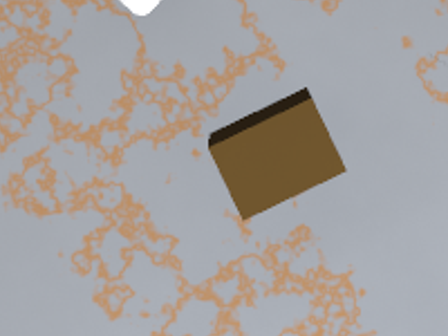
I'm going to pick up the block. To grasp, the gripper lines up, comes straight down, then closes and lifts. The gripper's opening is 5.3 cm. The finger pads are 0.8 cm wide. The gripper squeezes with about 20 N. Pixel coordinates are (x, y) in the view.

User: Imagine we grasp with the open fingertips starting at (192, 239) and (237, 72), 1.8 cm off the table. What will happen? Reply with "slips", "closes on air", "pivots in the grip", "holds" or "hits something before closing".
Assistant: slips
